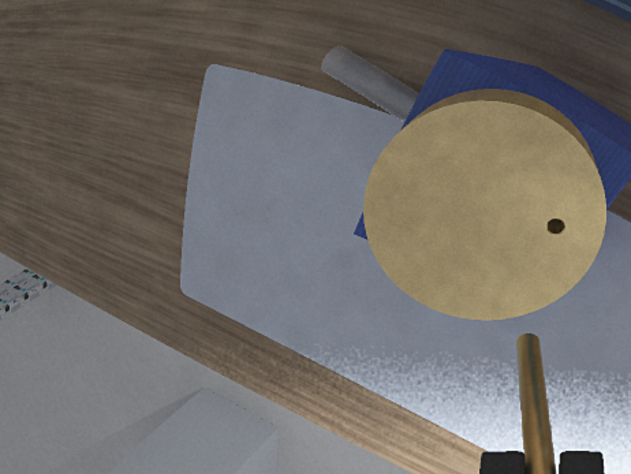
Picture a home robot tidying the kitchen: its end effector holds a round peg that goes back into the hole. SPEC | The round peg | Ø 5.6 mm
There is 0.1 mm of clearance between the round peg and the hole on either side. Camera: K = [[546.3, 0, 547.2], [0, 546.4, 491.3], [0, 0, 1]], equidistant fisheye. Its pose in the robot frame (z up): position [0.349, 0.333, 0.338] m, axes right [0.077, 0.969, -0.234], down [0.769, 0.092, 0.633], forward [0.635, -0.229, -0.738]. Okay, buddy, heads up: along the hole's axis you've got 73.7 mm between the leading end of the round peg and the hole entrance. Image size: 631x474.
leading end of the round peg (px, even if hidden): (527, 341)
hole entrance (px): (555, 226)
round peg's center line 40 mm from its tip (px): (539, 463)
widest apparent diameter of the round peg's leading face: 17 px
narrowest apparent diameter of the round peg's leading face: 14 px
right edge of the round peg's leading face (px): (536, 340)
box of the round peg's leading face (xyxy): [519, 334, 536, 348]
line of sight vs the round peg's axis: 34°
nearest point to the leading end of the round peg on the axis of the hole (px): (562, 341)
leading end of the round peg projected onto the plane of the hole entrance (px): (531, 226)
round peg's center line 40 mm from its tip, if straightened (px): (524, 463)

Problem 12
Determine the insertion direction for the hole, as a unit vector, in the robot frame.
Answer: [-0.17, -0.23, -0.96]

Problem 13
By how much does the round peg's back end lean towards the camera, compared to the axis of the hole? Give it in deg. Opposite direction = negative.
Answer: 0

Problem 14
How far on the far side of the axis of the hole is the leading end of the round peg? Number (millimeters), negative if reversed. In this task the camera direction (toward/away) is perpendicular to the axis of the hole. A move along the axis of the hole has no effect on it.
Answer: 0

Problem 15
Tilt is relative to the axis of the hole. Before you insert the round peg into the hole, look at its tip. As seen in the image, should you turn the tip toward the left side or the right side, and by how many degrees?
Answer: The right side, 4 degrees

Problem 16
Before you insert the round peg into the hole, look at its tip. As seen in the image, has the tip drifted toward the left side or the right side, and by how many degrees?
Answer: The left side, 4 degrees

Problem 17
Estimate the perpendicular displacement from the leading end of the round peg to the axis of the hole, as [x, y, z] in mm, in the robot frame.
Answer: [0.7, 8.0, -2.0]

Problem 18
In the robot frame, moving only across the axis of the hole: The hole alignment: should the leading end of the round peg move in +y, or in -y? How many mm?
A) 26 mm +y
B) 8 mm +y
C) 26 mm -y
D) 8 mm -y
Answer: B
